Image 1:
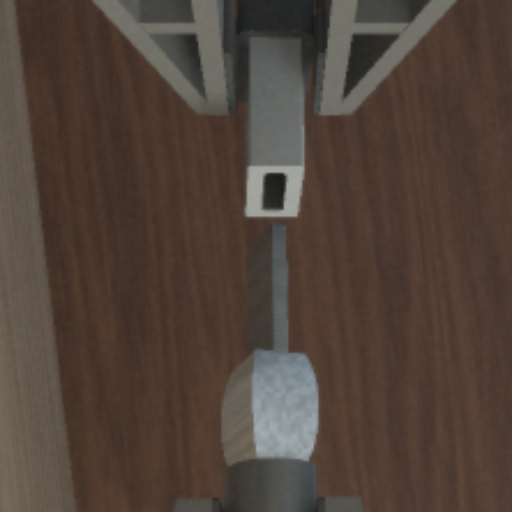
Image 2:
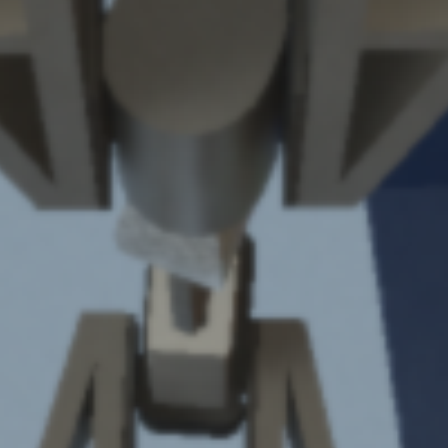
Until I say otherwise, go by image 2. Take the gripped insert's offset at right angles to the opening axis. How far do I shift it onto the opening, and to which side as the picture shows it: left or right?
1.0 mm to the left
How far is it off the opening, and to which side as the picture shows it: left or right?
1.0 mm to the right
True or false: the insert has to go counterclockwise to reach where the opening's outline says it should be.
True.
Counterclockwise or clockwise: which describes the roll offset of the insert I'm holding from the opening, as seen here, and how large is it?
Clockwise, 17°.
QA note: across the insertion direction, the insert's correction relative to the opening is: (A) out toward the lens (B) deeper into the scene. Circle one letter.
B
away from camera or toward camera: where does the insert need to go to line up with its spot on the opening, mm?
away from camera, 3.8 mm
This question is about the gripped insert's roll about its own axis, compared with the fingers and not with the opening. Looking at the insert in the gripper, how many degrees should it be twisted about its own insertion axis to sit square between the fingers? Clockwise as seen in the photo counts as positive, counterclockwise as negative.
-22°
